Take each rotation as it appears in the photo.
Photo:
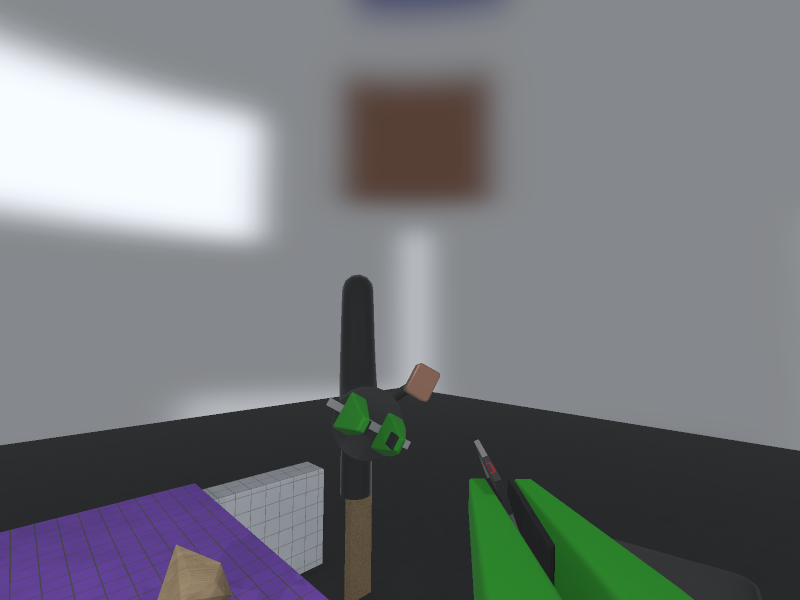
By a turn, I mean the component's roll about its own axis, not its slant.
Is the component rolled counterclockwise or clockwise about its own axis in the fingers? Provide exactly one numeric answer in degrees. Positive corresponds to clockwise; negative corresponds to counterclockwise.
-20

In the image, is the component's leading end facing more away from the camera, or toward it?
Away

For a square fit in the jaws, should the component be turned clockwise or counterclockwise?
Clockwise
